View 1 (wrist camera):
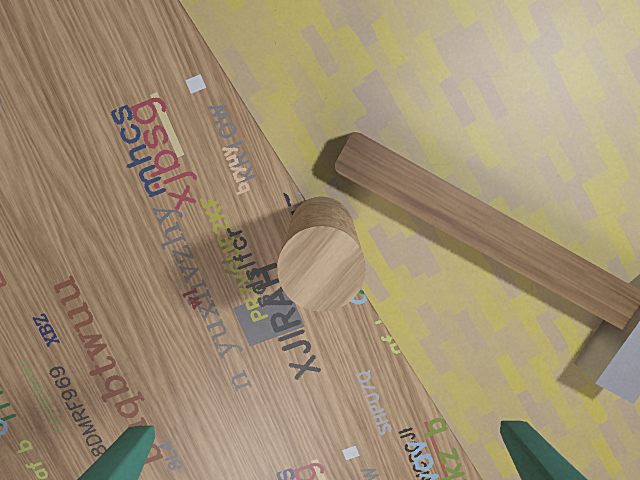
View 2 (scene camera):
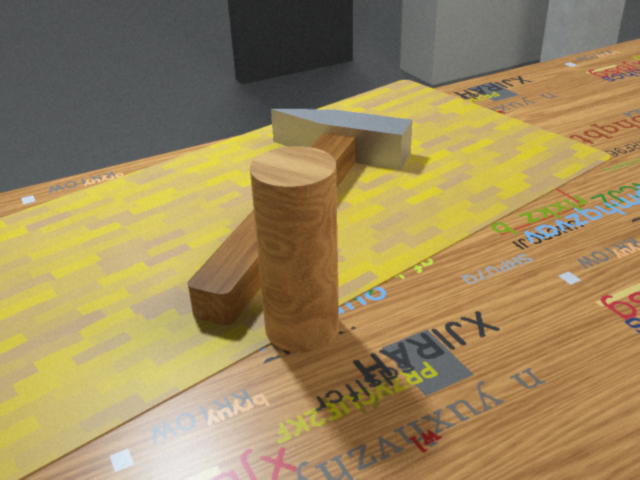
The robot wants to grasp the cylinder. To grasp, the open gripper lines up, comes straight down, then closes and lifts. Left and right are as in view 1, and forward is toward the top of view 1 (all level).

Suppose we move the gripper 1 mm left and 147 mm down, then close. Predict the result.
It's held firmly, and lifts cleanly.

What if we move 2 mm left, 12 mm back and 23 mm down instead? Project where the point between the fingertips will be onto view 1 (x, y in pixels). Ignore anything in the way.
(317, 422)

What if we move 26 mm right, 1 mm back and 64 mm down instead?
(398, 330)

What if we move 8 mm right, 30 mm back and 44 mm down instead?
(349, 437)
